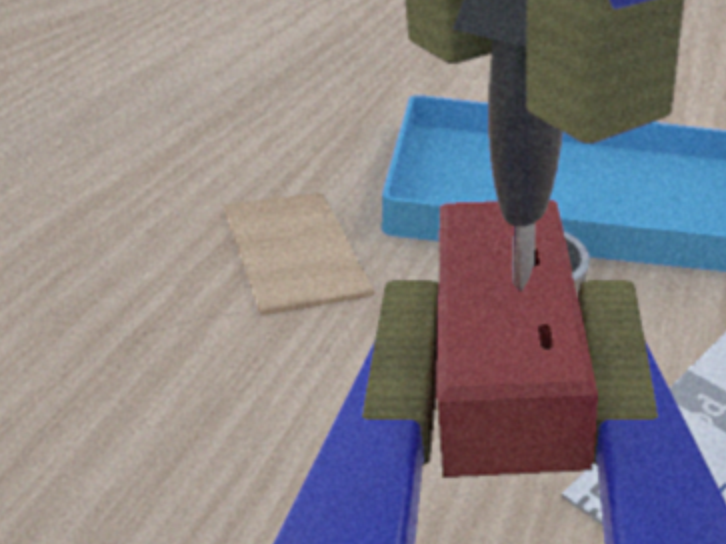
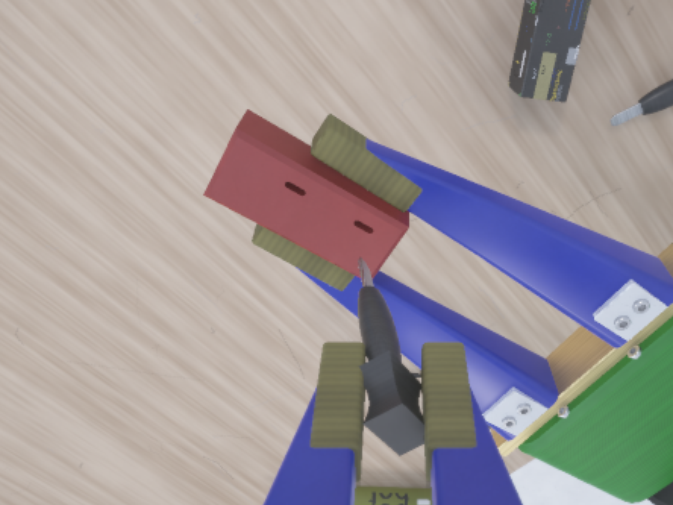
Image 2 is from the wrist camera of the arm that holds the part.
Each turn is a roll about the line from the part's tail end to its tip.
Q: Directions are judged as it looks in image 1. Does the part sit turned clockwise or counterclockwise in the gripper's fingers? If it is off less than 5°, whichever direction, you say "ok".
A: Counterclockwise

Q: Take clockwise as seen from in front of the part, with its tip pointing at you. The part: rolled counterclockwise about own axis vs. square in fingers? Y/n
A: No

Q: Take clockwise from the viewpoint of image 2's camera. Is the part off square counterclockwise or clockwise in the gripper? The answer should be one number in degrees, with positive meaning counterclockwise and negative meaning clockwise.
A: 30

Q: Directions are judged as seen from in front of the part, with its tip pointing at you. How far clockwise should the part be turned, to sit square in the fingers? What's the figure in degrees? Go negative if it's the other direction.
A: -30
